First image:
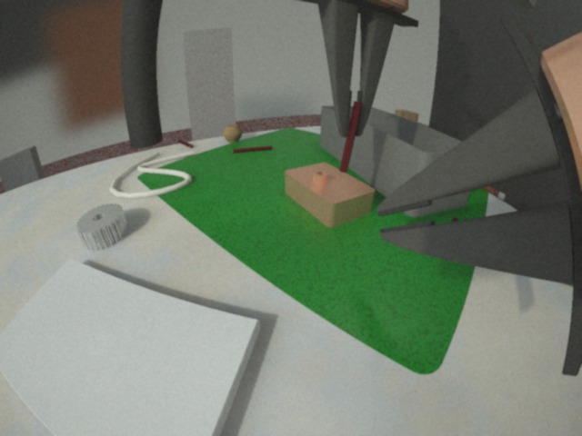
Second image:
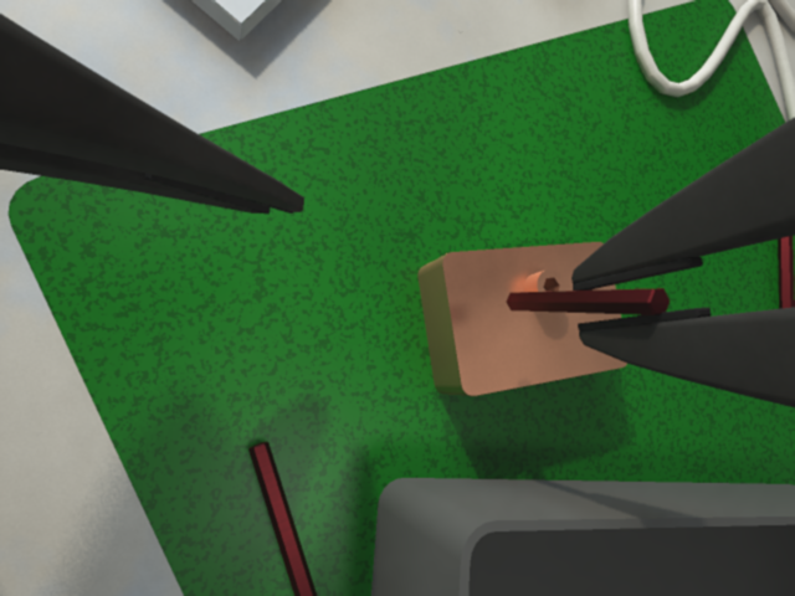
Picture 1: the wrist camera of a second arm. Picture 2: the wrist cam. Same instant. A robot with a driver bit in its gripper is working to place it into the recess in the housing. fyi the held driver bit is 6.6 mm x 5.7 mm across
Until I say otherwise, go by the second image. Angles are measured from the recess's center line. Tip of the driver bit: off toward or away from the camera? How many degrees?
Away, 3°

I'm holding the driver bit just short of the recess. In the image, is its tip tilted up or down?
Up

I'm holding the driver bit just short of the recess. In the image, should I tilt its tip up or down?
Down

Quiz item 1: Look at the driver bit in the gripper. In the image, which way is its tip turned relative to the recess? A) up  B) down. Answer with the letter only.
A

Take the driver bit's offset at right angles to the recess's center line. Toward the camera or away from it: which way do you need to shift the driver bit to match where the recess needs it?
Away

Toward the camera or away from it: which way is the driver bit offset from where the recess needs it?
Toward

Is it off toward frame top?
No

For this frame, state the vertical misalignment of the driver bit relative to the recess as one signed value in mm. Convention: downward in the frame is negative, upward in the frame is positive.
-2 mm

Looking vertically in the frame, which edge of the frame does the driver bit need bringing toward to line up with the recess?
The top edge
